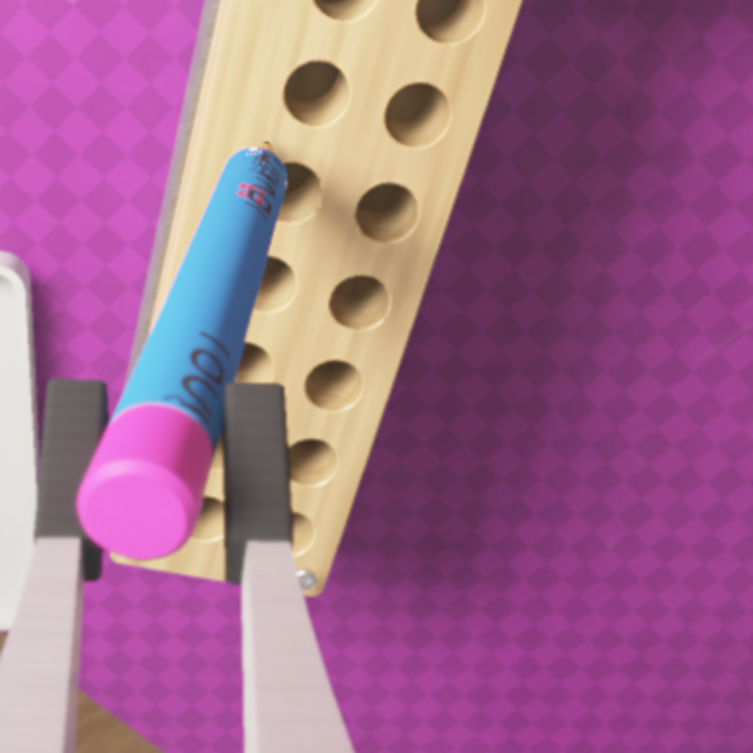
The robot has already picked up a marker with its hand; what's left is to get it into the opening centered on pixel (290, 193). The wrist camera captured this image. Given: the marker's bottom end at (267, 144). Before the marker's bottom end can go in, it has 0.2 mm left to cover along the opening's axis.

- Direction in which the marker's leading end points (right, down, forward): [0.16, -0.48, 0.86]
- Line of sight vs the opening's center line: 18.7°
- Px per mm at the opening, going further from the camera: 4.5
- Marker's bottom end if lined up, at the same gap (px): (290, 194)
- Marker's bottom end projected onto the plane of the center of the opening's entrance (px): (266, 143)
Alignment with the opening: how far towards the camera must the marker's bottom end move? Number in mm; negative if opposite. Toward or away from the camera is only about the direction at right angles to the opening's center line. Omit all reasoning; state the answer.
-11.7
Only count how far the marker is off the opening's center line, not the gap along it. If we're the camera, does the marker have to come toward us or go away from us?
away from us
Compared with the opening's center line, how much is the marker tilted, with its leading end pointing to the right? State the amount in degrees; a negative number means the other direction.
8.3
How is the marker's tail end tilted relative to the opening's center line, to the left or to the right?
Left
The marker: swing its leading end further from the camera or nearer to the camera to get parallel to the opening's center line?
Nearer
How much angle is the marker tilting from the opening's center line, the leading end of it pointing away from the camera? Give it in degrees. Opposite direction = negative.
2.1
